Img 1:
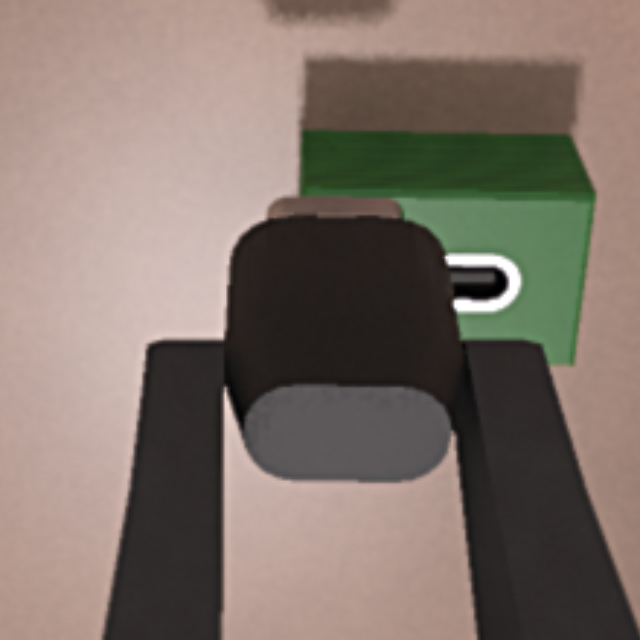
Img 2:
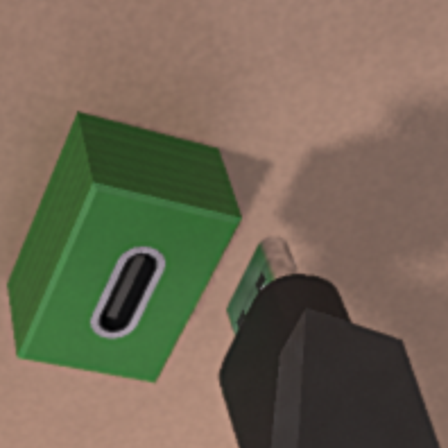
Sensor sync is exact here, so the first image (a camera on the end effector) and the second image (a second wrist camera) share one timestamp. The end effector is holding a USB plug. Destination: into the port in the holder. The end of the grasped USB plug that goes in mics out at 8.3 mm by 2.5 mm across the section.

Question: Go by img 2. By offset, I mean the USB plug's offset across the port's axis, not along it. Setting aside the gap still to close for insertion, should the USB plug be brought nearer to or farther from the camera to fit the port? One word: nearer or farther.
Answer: farther
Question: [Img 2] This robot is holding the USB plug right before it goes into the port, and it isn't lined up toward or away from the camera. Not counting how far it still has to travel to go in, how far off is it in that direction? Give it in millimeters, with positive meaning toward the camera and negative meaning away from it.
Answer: +2 mm
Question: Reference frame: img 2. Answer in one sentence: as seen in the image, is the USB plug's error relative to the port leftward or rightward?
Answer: Its error is rightward.
